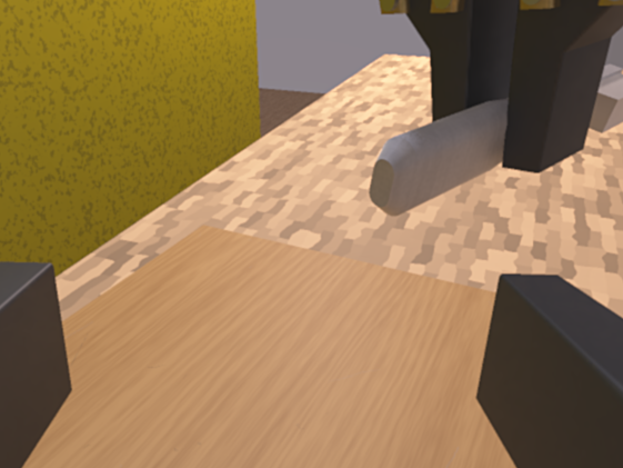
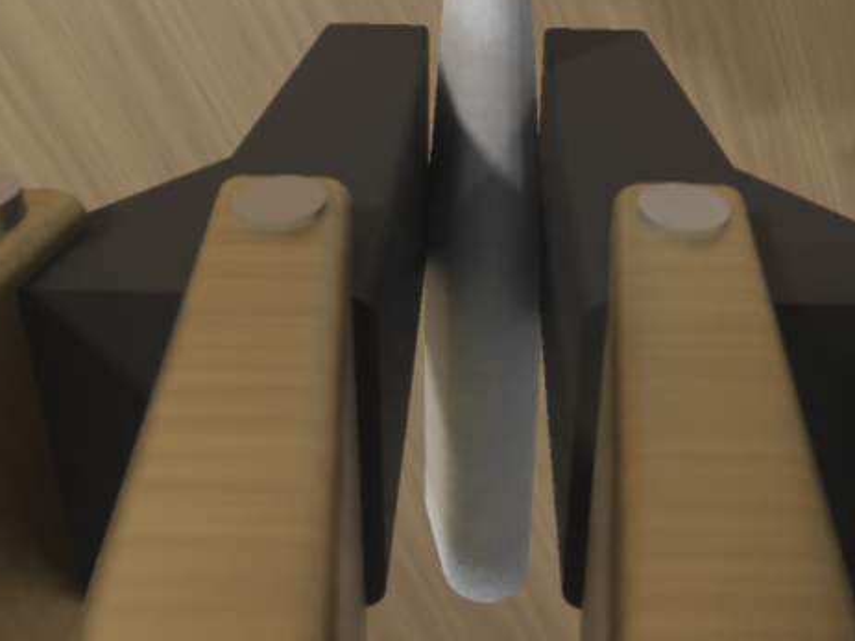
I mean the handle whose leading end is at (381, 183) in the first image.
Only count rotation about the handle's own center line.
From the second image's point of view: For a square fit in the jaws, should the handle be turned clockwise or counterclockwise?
clockwise

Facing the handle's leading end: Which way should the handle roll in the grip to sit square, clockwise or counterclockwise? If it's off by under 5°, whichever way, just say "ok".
counterclockwise
